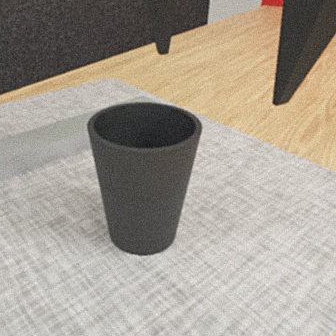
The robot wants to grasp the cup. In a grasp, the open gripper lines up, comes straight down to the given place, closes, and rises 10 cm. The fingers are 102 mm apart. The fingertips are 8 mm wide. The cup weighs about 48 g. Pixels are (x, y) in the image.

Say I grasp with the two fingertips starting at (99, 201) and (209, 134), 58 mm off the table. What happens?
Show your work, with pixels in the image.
Way in: clear.
The fingers overlap it by 24 mm from their tips.
Width at the pads: 63 mm
Once gripped, the pads press on it about 10° from head-on.
Weight: about 48 g
Center of mass: (143, 184), 11 mm horizontally from the middle of where it's gripped
The pads can hold that.
Answer: It's held firmly, and lifts cleanly.
